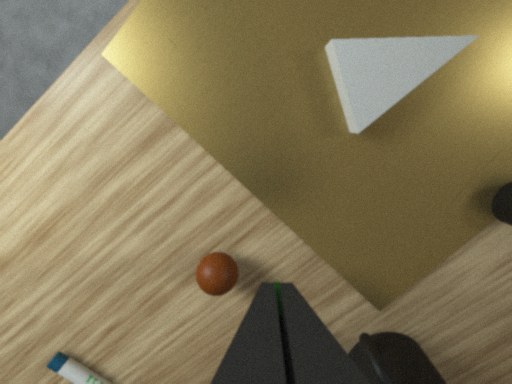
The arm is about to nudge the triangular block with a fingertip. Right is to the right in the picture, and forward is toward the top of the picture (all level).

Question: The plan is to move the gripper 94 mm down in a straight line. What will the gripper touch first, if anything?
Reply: The table
